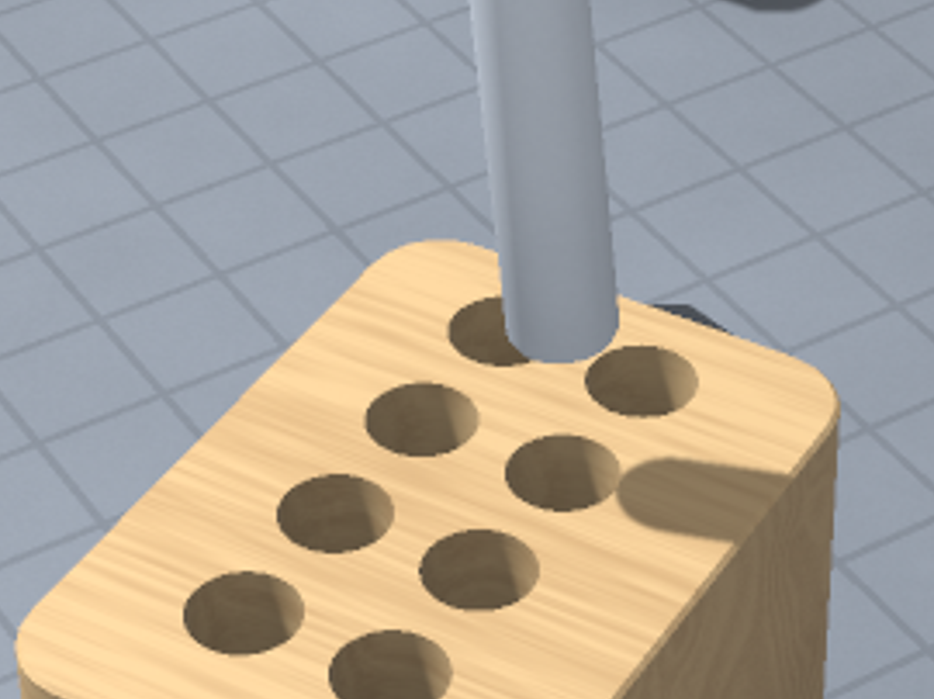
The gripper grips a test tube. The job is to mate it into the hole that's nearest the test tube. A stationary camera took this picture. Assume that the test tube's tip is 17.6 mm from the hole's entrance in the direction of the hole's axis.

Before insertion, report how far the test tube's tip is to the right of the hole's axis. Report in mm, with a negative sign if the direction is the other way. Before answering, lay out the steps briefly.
Leading end at (563,333), hole at (562,472)
Gap along the axis ≈ 17.6 mm
Pushed straight in, it lands at (563,472)
Its miss has a component of 0.5 px right
Scale that way ≈ 10.16 px/mm
Offset = 0.5 / 10.16 = 0.0 mm
Final answer: 0.0

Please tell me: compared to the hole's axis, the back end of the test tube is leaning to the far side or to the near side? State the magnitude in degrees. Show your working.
Leading end at (563,333)
30 mm back along its center line: (536,68)
If it were straight, that would be at (564,77)
The difference has a component of 10.4 px to the far side
At about 6.29 px/mm, that's 10.4 / 6.29 = 1.7 mm
Its back end leans asin(1.7 / 30) = 3° that way, so its leading end points to the near side
Final answer: 3 degrees to the far side

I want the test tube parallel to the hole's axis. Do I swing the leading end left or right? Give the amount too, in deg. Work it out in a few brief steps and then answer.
Leading end at (563,333)
30 mm back along its center line: (536,68)
If it were straight, that would be at (564,77)
The difference has a component of 27.9 px left
At about 10.94 px/mm, that's 27.9 / 10.94 = 2.6 mm
Its back end leans asin(2.6 / 30) = 5° that way, so its leading end points right
Final answer: 5 degrees left

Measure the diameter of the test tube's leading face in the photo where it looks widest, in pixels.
102

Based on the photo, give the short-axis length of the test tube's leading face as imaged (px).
60

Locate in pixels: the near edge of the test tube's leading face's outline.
(563,363)

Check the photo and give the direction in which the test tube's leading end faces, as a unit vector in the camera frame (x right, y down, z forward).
[0.10, 0.84, 0.53]

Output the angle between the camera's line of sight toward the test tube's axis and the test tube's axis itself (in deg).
54

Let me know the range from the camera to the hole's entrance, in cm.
37.9 cm

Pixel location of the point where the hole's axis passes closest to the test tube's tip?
(563,333)
